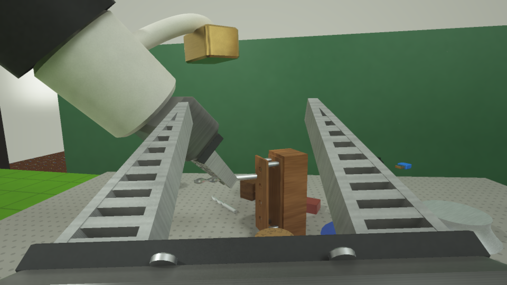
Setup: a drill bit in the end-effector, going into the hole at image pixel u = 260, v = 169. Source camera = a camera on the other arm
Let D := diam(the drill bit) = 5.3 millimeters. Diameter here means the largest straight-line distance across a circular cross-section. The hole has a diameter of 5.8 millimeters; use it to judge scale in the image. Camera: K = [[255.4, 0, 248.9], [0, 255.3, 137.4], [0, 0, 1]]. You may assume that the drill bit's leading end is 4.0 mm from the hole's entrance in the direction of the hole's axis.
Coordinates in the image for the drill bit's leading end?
[256, 176]
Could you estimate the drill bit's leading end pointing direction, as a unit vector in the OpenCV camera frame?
[0.94, -0.03, 0.34]
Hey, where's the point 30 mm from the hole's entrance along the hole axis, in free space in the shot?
[230, 173]
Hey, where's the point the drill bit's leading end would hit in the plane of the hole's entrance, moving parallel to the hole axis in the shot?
[260, 175]
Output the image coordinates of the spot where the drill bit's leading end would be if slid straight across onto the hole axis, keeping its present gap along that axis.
[256, 169]
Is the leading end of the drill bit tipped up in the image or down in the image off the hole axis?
Down
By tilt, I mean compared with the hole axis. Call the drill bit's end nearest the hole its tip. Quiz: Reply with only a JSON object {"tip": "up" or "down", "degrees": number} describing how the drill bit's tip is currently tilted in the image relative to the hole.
{"tip": "down", "degrees": 3}
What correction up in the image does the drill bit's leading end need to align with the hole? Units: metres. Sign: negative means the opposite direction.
0.006
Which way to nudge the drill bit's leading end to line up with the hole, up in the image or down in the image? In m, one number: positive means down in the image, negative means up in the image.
-0.006
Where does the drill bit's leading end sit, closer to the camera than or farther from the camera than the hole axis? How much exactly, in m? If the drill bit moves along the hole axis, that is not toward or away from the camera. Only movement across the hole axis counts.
Can't tell exactly from this view: probably between 0.007 m closer and 0.004 m farther. I'd look again from closer, or from another side.
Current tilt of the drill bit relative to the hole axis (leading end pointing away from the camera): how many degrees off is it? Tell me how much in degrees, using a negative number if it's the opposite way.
-2
